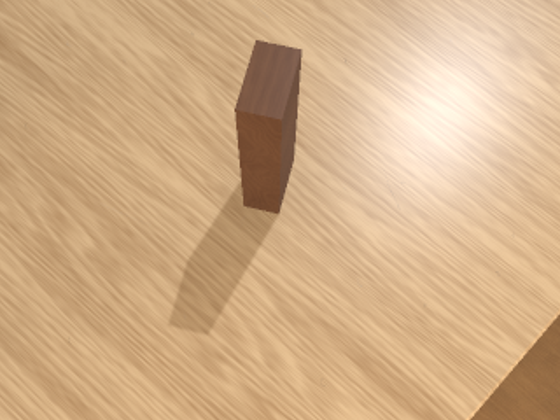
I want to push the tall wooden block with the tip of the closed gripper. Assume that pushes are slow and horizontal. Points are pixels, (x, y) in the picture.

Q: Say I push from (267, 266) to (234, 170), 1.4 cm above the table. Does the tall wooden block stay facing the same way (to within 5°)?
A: No.
